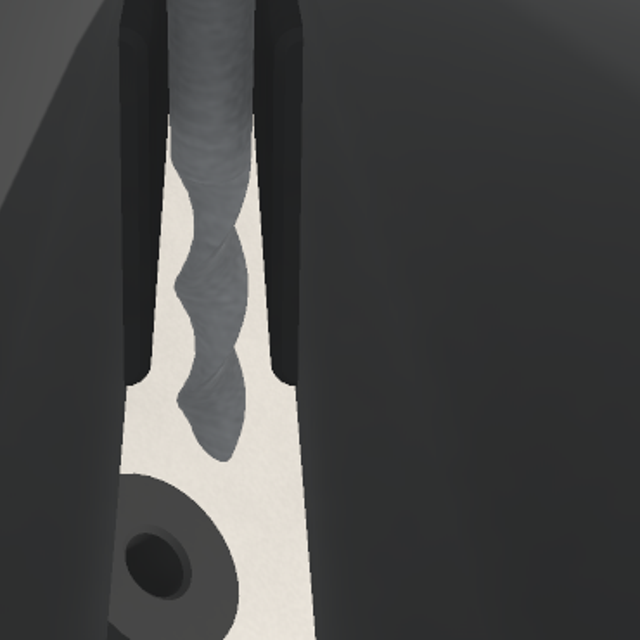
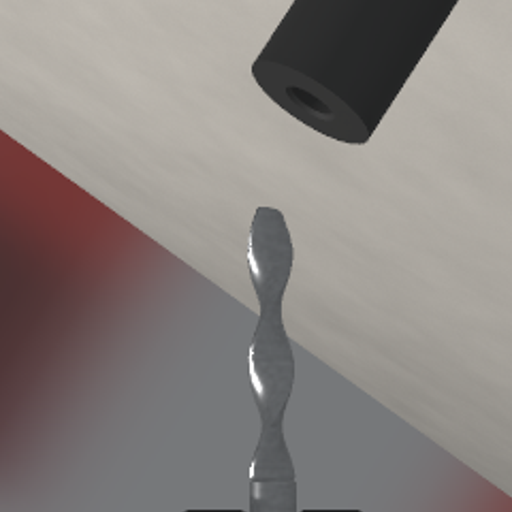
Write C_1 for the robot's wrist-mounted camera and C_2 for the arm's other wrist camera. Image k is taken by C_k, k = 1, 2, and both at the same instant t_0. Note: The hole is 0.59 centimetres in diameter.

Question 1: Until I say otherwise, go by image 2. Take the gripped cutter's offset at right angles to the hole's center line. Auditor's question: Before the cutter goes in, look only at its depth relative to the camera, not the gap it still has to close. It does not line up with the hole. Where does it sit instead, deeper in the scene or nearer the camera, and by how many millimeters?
Deeper in the scene, 3.4 mm

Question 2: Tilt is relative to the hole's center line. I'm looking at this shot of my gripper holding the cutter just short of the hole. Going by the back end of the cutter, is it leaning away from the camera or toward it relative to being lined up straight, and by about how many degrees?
Toward the camera, 5°

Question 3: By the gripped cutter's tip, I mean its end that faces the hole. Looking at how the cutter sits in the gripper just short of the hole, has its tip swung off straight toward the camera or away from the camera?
Its tip has swung 5° away from the camera.

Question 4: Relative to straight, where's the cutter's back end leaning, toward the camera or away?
It's leaning toward the camera.

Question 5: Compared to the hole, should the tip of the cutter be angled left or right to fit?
Right.

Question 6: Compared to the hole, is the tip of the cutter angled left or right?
Left.

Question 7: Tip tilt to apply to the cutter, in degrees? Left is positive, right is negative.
-33°

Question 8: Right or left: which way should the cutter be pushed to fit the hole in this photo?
It should be pushed to the left.

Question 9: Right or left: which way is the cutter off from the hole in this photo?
It's off to the right.

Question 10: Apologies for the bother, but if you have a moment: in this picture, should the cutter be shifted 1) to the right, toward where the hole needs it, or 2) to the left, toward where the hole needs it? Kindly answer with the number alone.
2
